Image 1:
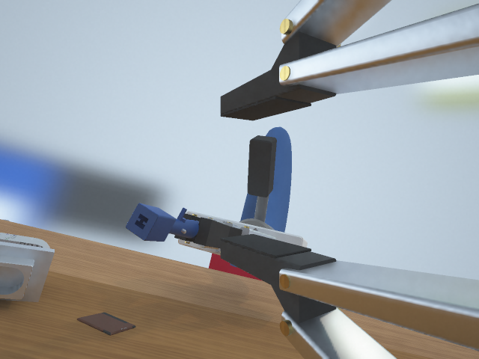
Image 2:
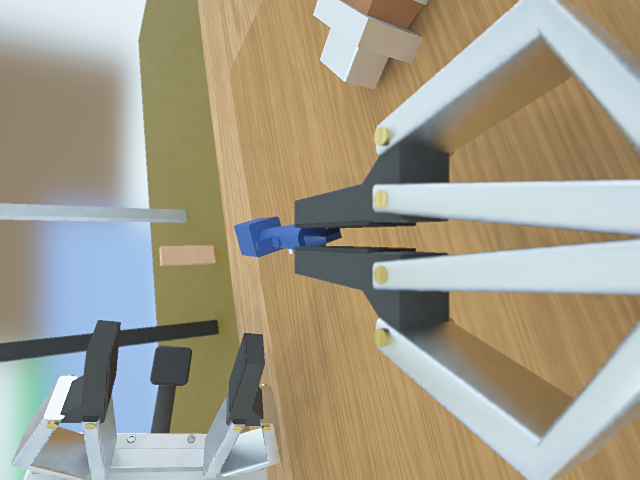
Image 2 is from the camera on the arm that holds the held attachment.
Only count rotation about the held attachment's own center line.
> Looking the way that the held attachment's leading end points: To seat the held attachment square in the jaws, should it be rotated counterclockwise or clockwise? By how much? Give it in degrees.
Clockwise, 16 degrees
